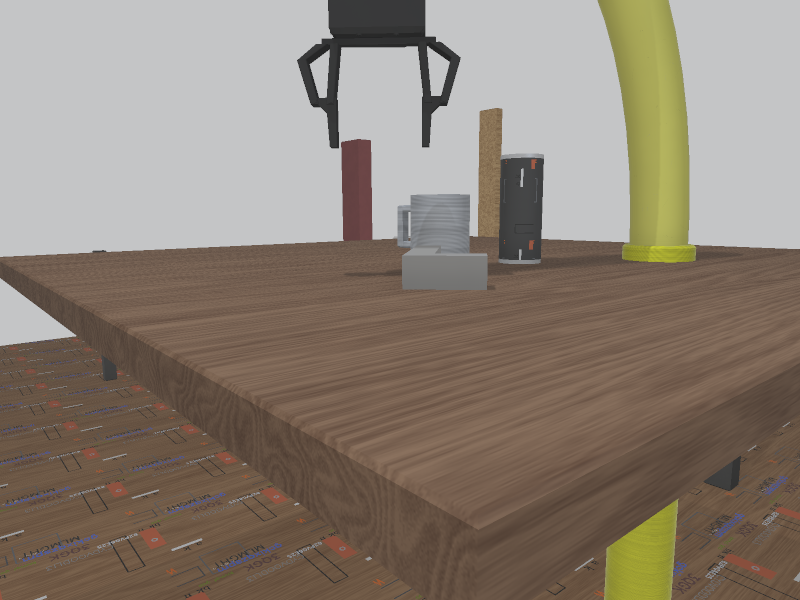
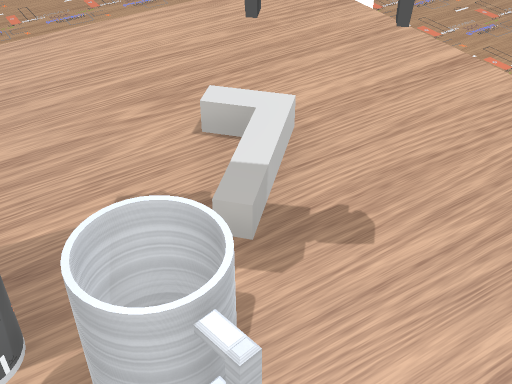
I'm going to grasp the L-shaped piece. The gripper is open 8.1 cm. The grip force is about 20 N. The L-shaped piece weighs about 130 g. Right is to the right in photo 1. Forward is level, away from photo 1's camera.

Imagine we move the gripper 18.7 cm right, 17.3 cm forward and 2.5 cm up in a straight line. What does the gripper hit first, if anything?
Nothing
